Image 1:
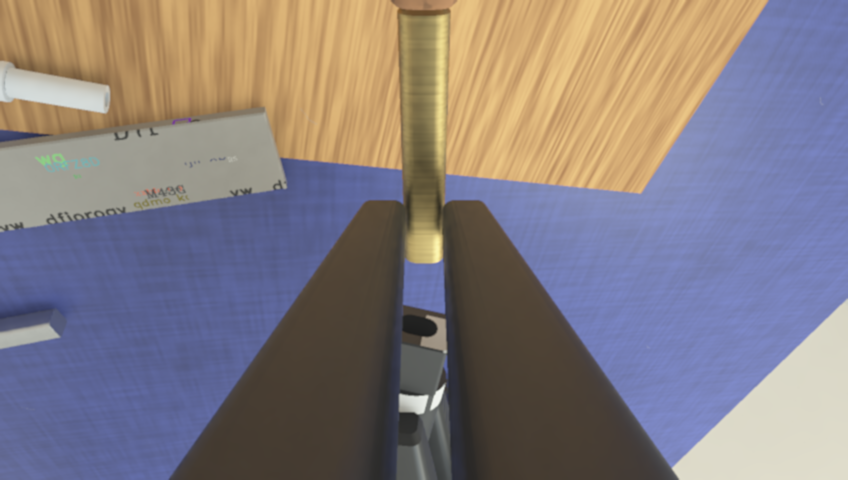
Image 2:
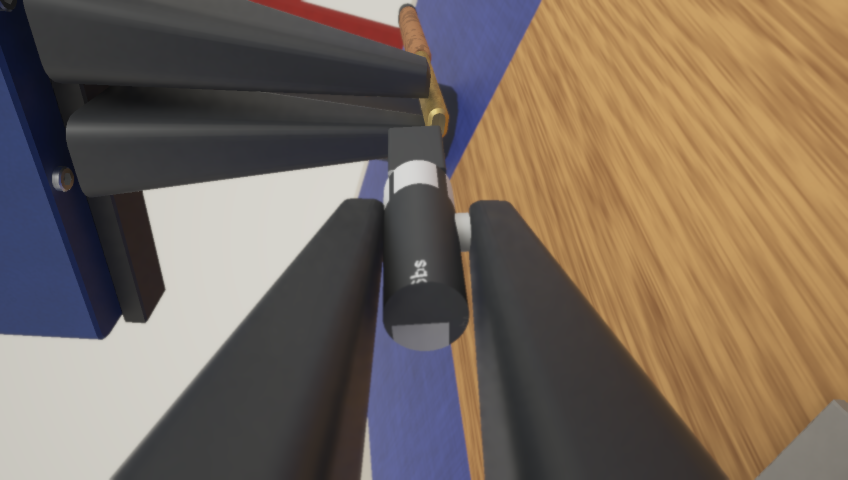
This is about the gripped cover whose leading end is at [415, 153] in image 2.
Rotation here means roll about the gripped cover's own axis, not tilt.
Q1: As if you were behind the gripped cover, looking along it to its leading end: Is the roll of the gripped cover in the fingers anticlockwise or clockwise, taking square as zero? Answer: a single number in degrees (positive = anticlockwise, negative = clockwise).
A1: 2
